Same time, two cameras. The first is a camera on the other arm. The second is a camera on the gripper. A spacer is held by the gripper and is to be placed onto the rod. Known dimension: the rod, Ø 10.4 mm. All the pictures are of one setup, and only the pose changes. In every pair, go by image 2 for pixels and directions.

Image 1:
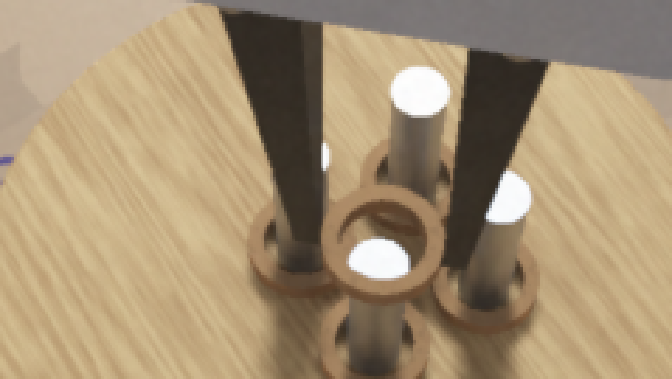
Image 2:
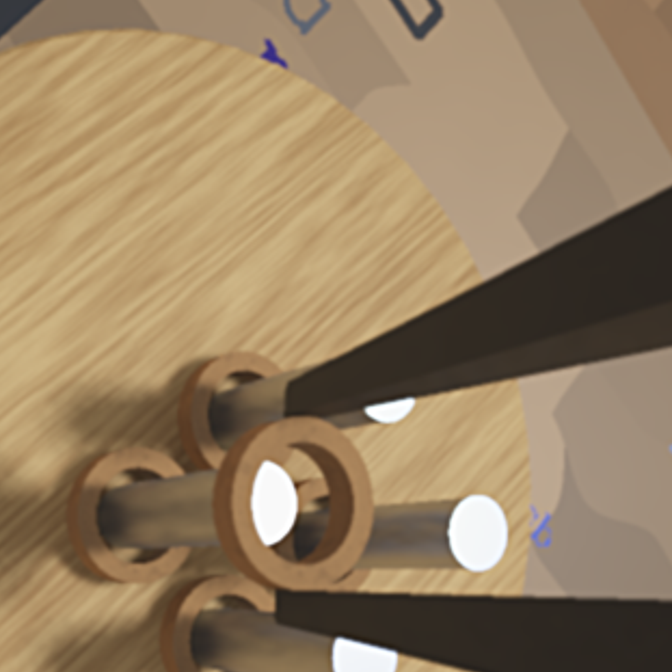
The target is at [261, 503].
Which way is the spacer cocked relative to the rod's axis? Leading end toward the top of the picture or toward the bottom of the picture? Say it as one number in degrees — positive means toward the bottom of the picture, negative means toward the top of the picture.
0

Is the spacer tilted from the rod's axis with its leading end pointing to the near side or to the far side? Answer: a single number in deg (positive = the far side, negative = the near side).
0

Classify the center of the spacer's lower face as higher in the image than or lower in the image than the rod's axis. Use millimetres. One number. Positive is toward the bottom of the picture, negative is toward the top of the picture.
0.6

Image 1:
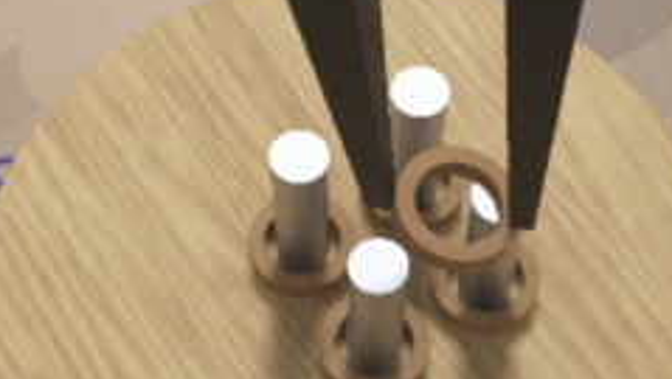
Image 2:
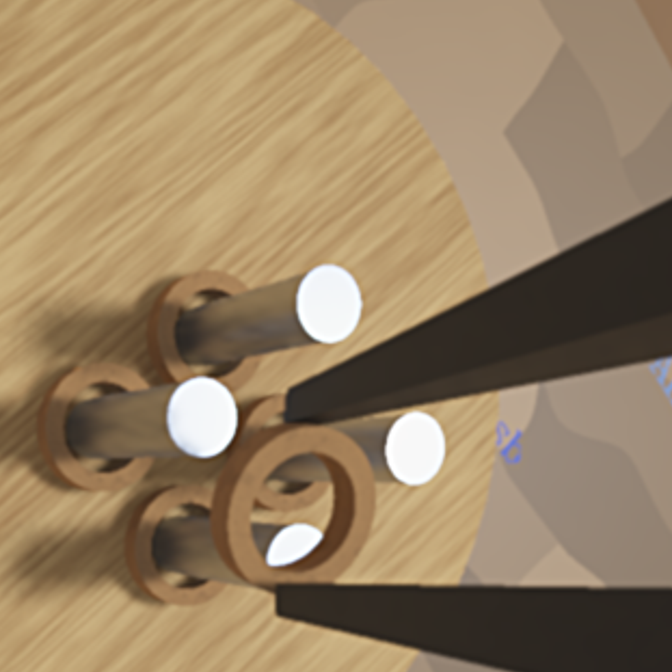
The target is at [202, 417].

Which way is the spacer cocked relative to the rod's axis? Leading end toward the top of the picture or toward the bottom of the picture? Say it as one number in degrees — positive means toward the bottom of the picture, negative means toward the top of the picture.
-10

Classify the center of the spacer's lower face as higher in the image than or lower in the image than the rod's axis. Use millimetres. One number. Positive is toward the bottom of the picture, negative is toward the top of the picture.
11.9

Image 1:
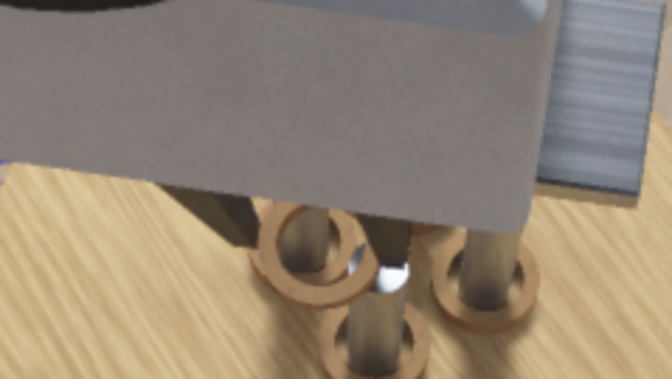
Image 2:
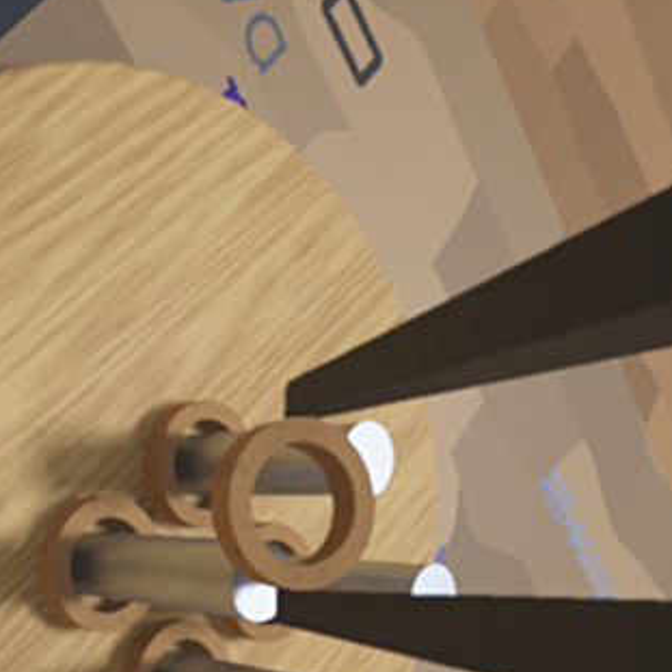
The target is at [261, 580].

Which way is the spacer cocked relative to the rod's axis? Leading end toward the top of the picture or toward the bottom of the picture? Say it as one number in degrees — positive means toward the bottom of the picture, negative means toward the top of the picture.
3

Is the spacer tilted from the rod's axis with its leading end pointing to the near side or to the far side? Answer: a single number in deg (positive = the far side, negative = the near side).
13

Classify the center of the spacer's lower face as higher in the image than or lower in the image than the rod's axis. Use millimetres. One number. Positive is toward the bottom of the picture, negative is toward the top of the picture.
-9.8

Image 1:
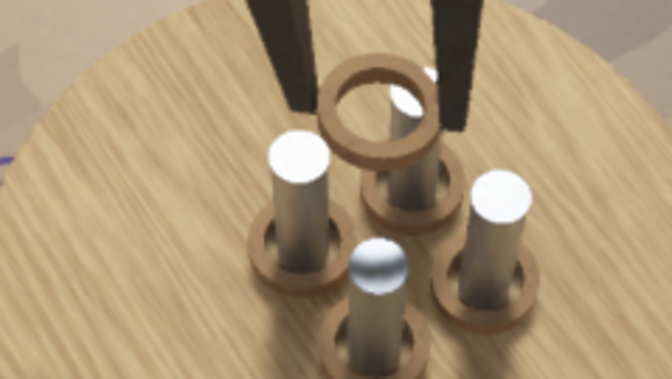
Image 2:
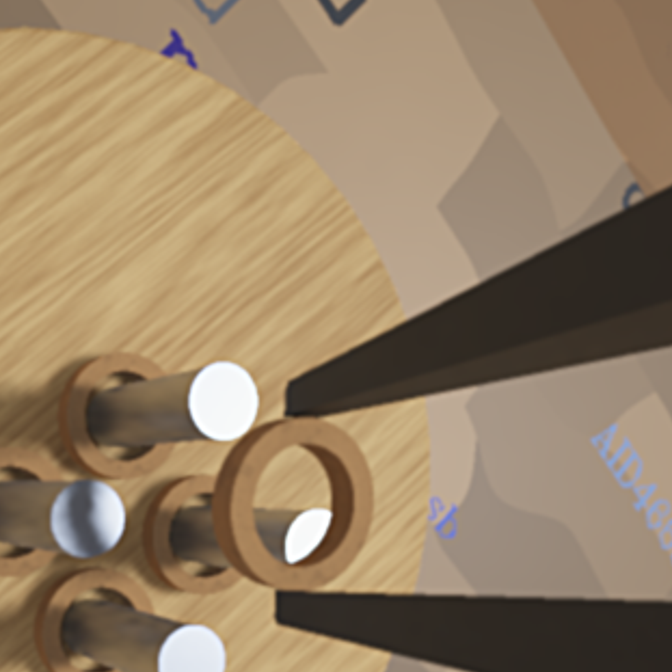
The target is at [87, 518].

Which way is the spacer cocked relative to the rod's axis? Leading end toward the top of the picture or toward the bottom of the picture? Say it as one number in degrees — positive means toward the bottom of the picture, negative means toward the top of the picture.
-2

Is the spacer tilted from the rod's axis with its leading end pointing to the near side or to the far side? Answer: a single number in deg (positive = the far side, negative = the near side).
-2

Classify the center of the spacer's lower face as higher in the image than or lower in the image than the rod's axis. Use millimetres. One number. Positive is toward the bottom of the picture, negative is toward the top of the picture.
-3.3
